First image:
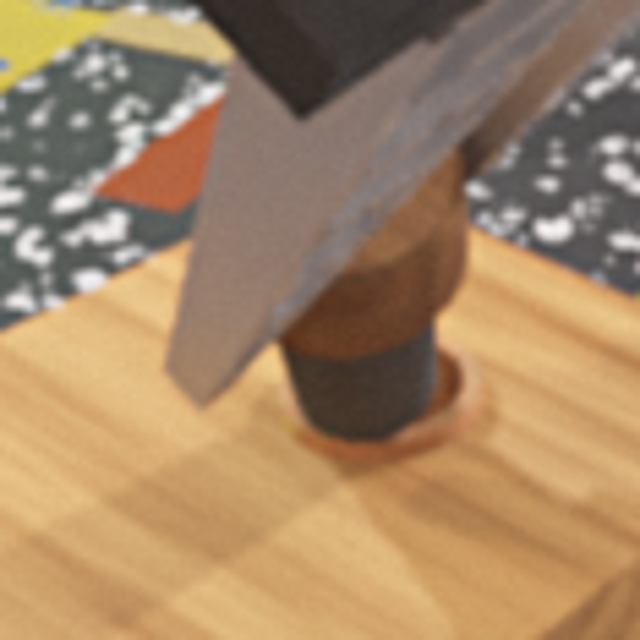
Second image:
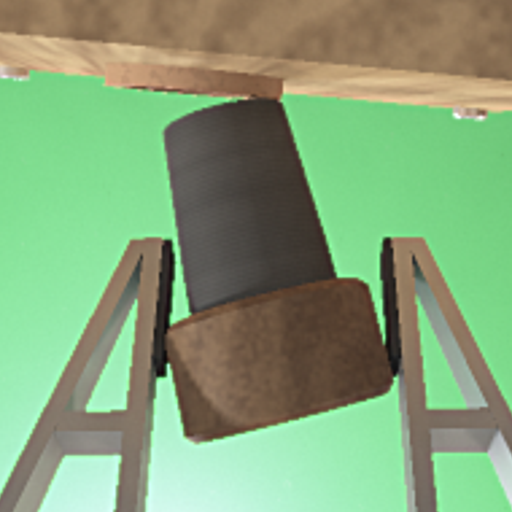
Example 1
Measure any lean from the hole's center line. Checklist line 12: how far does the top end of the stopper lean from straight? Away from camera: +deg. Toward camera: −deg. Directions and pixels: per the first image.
-23°
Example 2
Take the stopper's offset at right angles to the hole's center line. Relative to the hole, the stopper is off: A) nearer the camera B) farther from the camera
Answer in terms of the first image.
A
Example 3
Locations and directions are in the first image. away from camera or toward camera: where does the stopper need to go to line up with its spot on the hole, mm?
away from camera, 4 mm
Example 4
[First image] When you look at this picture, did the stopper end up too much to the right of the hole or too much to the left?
left
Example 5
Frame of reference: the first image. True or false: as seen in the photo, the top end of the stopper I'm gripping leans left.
True
